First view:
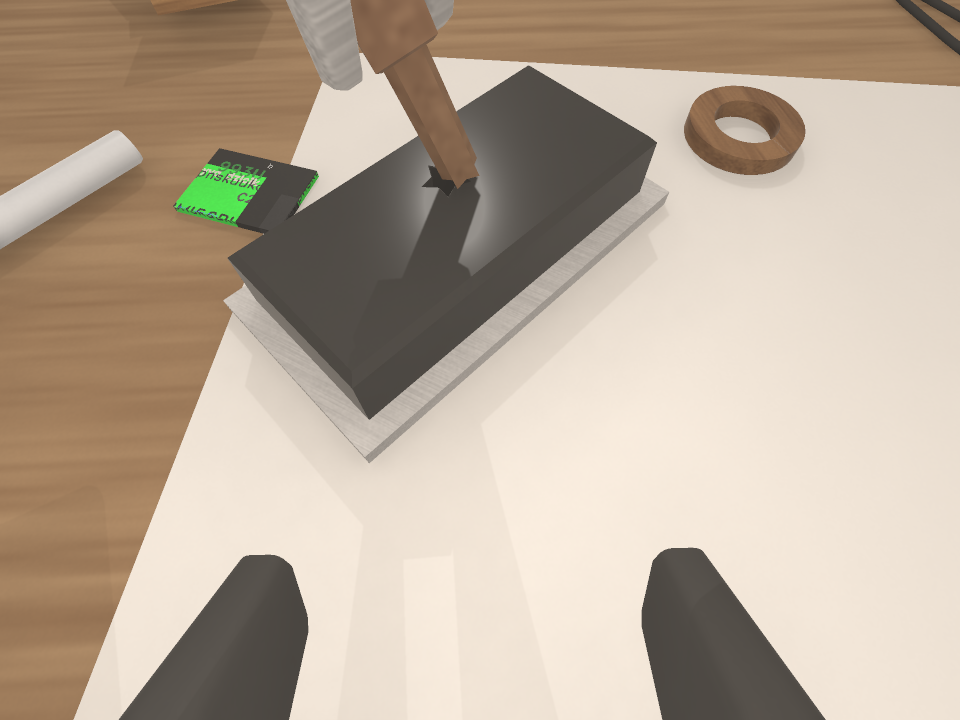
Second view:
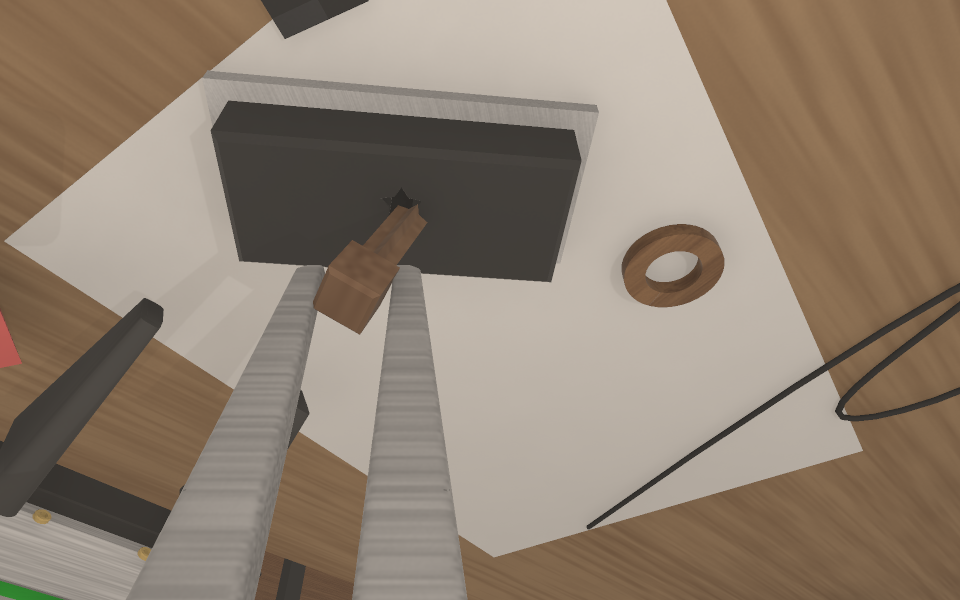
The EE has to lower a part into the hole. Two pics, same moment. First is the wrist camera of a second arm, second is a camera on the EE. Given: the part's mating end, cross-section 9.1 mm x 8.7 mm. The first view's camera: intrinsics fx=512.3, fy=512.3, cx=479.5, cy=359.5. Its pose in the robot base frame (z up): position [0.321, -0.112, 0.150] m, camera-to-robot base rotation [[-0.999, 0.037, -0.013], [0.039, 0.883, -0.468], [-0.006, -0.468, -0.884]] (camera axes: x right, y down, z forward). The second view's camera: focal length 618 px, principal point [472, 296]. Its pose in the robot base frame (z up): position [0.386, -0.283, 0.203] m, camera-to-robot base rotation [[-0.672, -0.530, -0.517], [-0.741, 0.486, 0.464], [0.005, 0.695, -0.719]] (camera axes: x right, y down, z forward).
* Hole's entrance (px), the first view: [445, 178]
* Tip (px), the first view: [462, 172]
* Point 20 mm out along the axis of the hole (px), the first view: [438, 97]
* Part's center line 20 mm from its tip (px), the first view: [424, 97]
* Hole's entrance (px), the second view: [401, 205]
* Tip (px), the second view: [410, 218]
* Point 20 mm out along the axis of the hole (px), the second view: [394, 253]
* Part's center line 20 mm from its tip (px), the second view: [384, 250]
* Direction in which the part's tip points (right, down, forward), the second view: [0.23, -0.50, 0.83]
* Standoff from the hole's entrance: 2 mm
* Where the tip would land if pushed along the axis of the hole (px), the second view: [411, 214]
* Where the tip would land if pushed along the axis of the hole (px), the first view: [462, 178]

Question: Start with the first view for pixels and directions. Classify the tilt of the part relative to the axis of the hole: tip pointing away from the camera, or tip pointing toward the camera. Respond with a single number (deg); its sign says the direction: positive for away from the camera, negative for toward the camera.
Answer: +1.0

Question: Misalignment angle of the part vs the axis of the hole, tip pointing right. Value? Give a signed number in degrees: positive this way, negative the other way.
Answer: +18.8

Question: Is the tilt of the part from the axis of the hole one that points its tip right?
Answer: Yes

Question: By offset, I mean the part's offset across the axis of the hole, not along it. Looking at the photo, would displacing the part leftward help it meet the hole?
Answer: Yes

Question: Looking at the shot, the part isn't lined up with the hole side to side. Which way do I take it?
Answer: Left

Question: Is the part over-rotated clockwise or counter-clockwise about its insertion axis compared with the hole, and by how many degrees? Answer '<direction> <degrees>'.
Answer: clockwise 20.6

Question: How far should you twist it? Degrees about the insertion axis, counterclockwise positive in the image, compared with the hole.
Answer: +20.6

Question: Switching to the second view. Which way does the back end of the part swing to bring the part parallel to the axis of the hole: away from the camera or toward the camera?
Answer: Away

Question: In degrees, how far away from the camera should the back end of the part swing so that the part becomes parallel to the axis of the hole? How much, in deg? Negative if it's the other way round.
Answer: +10.6

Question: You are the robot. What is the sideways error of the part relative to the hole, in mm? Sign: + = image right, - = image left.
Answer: +3 mm

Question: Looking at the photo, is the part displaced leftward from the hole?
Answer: No
